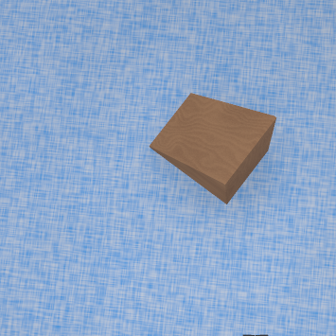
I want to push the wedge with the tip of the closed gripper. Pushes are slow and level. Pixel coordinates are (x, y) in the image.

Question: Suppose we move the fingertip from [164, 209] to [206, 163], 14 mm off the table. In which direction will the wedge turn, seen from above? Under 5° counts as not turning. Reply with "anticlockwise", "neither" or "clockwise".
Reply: neither
